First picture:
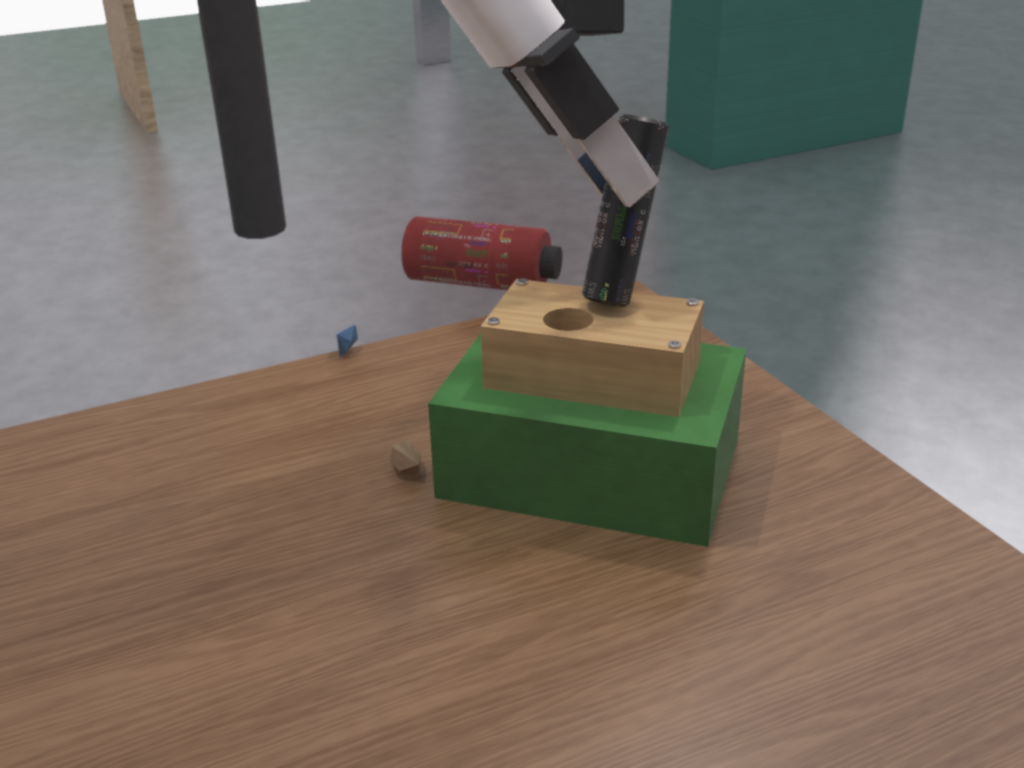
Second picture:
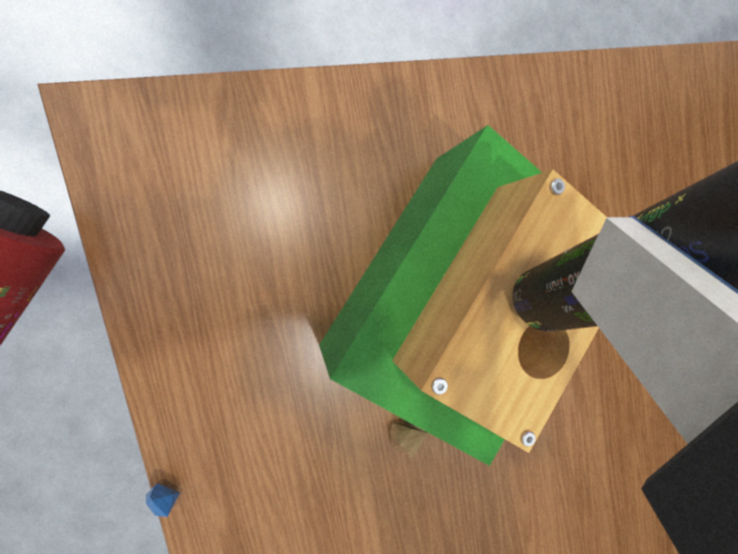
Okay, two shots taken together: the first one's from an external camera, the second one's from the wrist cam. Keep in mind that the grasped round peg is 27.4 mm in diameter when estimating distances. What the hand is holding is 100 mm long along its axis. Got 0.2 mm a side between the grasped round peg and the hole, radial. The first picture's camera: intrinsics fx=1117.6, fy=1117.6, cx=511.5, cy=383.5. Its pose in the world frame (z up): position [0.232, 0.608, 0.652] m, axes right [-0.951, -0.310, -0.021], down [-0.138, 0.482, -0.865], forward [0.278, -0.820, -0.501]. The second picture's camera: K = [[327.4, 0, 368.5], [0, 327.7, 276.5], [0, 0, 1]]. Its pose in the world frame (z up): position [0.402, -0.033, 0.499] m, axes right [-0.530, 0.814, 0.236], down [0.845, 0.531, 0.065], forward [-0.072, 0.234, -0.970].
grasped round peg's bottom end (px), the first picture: [605, 301]
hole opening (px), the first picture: [568, 319]
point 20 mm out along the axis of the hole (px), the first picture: [568, 285]
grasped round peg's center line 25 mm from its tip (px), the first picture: [614, 257]
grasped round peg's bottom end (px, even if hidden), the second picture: [542, 299]
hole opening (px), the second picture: [544, 349]
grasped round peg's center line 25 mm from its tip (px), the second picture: [578, 288]
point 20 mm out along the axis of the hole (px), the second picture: [583, 363]
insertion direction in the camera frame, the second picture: [-0.24, -0.07, 0.97]
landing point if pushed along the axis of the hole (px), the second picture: [535, 298]
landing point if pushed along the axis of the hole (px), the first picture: [604, 309]

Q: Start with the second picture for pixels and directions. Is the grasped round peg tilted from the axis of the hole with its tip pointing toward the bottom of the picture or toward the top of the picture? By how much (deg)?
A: 12 degrees down

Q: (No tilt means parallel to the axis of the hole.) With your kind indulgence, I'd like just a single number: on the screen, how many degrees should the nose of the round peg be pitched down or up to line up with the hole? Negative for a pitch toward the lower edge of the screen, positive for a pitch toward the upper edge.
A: +12°

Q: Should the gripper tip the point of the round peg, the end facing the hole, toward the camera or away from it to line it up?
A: Toward the camera

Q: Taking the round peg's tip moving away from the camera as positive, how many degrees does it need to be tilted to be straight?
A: -18°

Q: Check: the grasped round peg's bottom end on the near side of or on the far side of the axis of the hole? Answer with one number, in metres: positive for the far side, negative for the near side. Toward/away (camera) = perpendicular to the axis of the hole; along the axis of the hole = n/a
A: -0.0119

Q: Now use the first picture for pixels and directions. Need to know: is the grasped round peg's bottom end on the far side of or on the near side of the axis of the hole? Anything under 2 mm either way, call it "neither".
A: far side

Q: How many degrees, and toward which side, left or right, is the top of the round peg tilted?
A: 11 degrees, right

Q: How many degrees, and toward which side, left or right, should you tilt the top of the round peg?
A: 11 degrees, left

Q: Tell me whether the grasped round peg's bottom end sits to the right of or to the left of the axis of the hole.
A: right
